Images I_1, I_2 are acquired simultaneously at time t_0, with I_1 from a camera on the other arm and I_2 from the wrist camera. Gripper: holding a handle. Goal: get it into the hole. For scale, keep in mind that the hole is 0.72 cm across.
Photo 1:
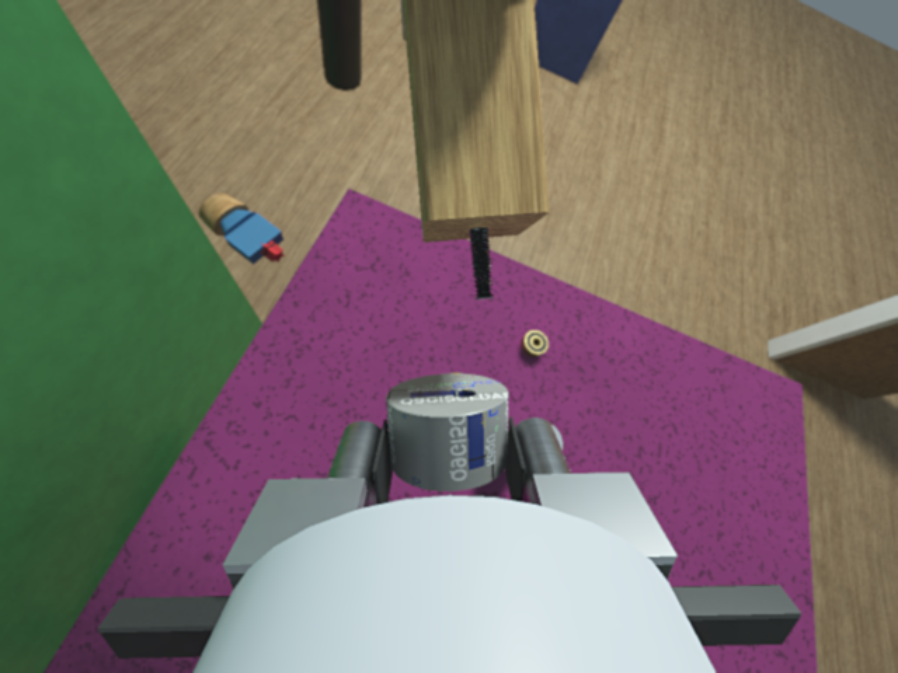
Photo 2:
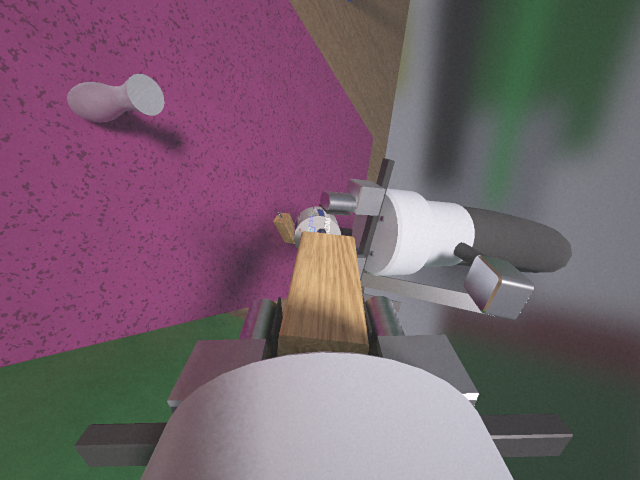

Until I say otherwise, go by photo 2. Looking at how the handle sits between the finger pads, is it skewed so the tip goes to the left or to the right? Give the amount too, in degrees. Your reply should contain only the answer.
Right, 3°

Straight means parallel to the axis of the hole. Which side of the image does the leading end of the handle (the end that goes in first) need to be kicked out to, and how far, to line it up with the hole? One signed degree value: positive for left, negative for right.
7°

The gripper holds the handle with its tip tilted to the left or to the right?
The tip is tilted to the right.

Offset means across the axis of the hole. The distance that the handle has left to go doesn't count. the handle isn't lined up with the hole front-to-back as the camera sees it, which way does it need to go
back, away from the camera

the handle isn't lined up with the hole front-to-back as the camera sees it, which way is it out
forward, toward the camera
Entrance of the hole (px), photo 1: [464, 393]
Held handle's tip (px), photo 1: [484, 299]
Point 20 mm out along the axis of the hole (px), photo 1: [462, 328]
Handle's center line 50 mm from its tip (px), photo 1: [469, 119]
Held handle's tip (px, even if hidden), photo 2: [326, 241]
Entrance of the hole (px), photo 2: [321, 232]
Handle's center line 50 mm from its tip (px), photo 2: [323, 287]
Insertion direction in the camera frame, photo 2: [-0.08, -0.44, 0.89]
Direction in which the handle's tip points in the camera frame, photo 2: [0.04, -0.47, 0.88]
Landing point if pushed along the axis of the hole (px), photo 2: [322, 224]
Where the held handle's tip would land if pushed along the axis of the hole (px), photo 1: [485, 391]

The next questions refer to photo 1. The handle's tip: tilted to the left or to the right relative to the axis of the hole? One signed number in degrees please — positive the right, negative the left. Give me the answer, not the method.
+4

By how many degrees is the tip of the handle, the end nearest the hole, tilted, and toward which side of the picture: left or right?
4° to the right
